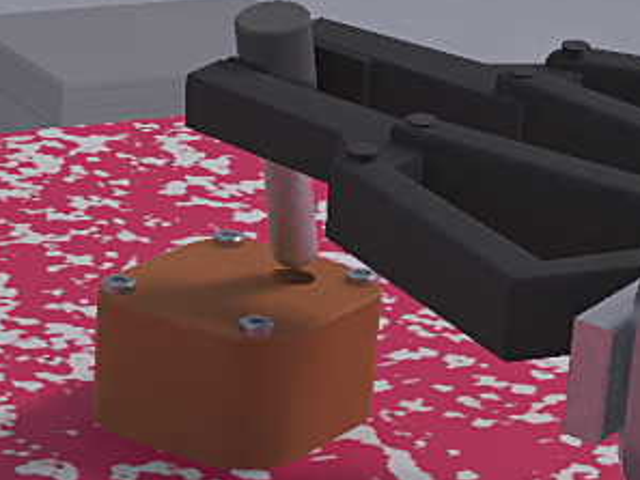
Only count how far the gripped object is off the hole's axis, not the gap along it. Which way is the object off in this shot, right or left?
It's off to the right.
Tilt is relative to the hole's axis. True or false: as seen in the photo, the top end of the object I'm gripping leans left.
True
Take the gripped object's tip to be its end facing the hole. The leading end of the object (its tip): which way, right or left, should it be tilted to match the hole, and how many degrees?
Left, 8°
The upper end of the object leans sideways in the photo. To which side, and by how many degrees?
Left, 8°
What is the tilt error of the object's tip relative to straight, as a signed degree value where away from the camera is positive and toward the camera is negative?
+11°
